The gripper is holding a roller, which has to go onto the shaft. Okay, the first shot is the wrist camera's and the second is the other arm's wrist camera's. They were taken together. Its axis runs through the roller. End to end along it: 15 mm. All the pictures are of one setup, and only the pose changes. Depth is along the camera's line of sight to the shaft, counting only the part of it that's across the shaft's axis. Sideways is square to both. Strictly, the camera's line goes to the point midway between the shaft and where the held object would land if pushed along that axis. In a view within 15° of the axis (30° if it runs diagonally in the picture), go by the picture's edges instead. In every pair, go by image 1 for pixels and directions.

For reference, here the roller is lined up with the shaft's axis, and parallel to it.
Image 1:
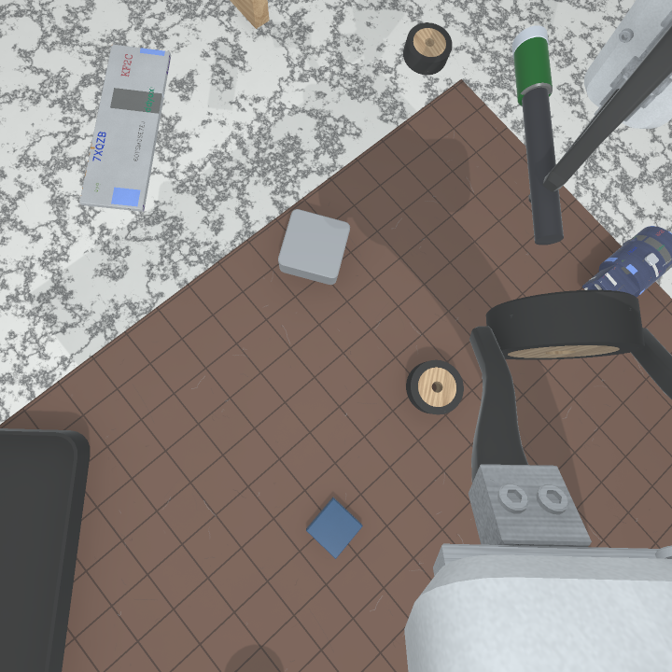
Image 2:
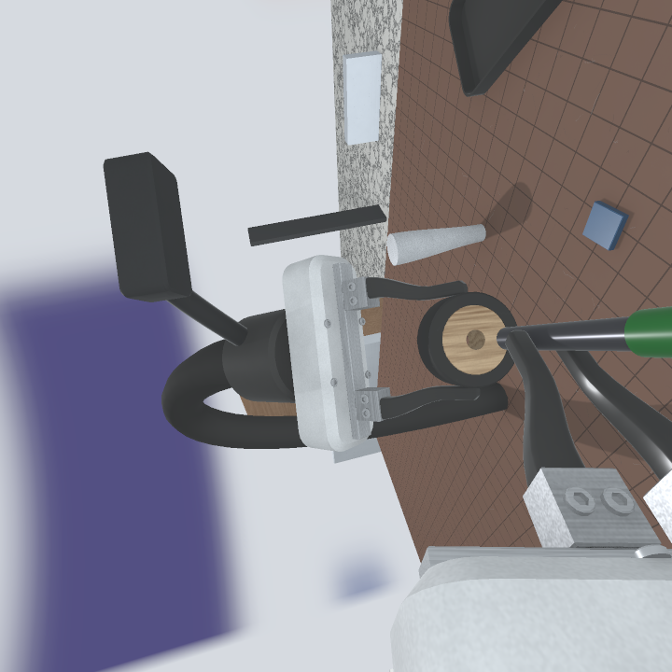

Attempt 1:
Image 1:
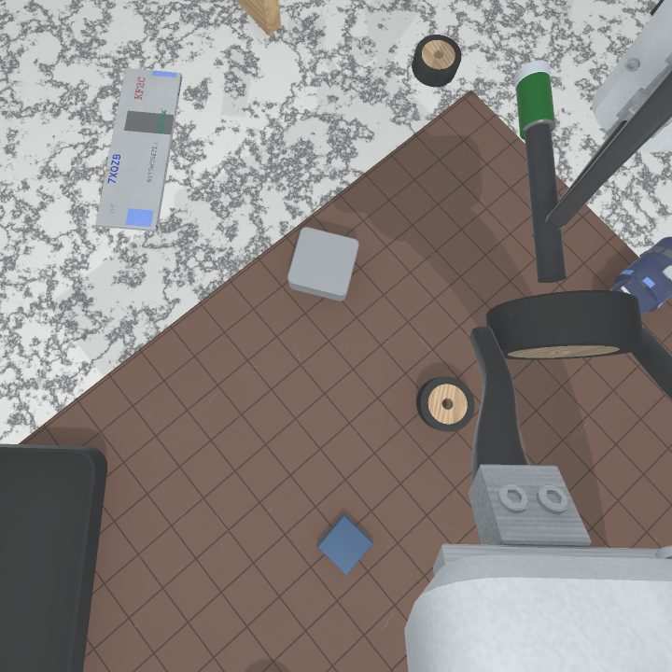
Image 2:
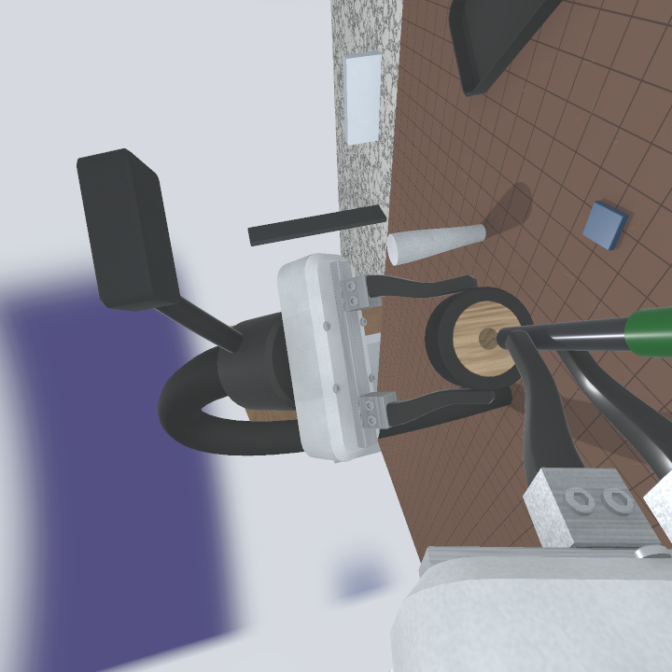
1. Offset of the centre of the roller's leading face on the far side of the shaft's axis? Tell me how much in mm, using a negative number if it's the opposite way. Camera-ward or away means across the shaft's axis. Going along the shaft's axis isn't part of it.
-1.5

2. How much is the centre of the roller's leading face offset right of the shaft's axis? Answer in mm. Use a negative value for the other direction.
0.4

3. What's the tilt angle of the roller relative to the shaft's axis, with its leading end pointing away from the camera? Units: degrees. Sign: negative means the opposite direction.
0
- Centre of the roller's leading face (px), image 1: x=555, y=307

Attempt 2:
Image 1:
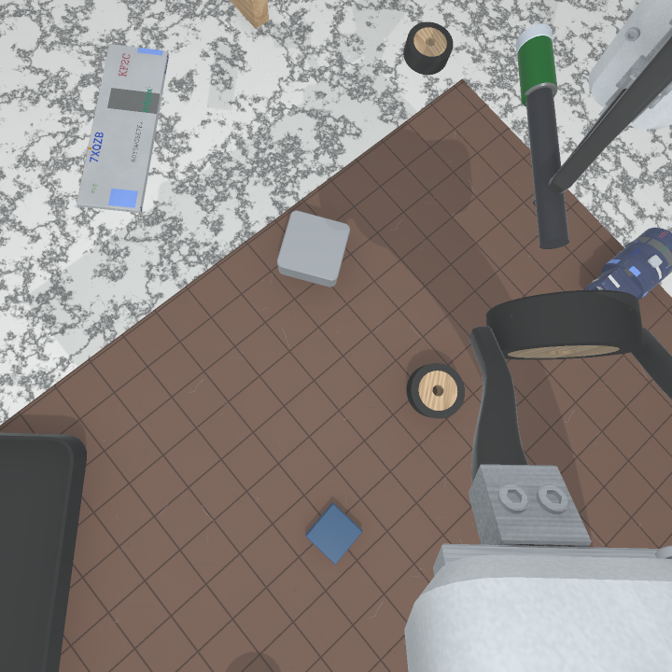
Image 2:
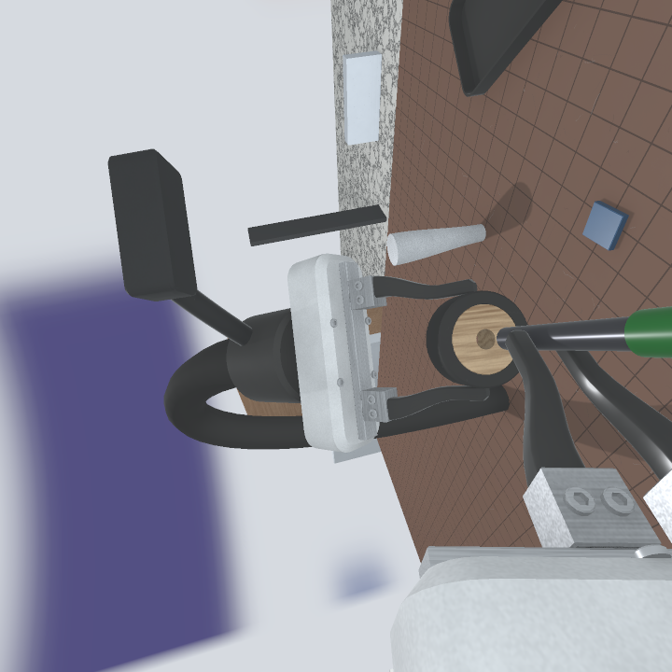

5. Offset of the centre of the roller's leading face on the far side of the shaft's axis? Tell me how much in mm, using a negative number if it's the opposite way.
2.9

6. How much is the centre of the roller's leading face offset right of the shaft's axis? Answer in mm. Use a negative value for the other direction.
-1.4

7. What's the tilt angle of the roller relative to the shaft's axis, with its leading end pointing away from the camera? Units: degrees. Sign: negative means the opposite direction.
0
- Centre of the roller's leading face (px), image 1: x=555, y=307
